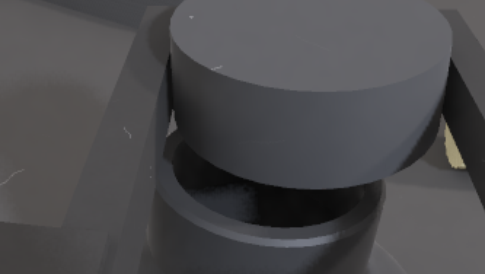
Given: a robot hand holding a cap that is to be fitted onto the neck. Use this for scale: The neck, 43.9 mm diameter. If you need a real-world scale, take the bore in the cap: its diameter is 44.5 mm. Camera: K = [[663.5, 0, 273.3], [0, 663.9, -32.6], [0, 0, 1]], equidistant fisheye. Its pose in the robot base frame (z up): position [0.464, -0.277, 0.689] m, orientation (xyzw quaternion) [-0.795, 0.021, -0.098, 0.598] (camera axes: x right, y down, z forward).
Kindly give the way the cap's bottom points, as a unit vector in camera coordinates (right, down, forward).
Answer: [-0.02, 0.94, 0.33]

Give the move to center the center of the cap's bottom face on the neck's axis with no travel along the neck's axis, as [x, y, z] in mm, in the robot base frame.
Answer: [-6.5, -5.1, 0.0]

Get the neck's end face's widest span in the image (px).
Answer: 228

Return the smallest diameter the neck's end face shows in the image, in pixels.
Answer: 123

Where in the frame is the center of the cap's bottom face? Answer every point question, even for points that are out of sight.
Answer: (307, 108)

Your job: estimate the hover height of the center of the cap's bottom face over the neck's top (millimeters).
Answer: 10.1

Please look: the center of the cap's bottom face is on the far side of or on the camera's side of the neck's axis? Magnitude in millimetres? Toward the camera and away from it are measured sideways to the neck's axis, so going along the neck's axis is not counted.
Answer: 6.6 mm to the far side

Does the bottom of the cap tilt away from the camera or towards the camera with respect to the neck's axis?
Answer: away

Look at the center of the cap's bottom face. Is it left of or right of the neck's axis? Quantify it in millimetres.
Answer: 5.0 mm right

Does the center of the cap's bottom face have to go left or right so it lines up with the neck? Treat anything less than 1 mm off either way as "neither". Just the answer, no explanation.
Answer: left

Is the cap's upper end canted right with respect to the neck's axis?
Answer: no

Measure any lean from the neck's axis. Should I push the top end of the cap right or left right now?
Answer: Right

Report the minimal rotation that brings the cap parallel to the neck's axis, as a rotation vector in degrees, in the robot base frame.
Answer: [-3, 7, 0]

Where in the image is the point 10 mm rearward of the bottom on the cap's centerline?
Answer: (309, 60)

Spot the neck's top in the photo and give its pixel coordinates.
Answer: (269, 167)

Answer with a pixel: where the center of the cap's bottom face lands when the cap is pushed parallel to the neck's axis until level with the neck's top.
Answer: (299, 154)

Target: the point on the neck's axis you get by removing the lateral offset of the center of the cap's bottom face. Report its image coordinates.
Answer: (277, 120)

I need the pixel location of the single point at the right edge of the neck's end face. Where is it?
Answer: (382, 184)

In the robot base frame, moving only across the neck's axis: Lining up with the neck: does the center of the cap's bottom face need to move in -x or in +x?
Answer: -x
